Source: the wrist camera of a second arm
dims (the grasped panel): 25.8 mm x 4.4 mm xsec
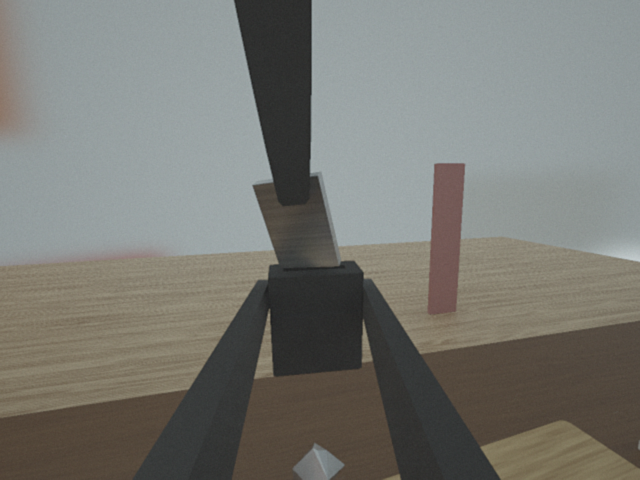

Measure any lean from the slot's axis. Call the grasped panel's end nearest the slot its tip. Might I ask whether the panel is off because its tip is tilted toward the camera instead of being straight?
No

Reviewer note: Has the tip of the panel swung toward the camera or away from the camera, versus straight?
The tip has swung 14° away from the camera.

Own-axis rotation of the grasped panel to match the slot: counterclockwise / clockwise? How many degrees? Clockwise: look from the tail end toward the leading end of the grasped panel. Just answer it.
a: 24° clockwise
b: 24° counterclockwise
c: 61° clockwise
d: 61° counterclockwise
b

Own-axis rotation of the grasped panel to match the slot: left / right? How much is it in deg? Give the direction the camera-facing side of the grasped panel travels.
24° right

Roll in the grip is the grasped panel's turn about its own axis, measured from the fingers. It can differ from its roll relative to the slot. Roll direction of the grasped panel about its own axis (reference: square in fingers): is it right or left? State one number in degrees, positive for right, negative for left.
-26

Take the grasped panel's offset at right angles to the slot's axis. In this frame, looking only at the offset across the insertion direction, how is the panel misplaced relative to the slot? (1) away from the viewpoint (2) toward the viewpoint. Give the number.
2

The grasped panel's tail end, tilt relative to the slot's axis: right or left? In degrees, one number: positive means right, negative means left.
-12
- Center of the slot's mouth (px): [314, 268]
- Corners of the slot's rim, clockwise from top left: [283, 267], [343, 264], [346, 268], [283, 271]
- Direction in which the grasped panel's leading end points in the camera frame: [0.22, 0.86, 0.45]
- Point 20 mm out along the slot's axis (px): [313, 221]
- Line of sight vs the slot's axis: 72°
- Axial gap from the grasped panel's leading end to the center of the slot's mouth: 3 mm
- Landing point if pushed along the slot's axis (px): [310, 270]
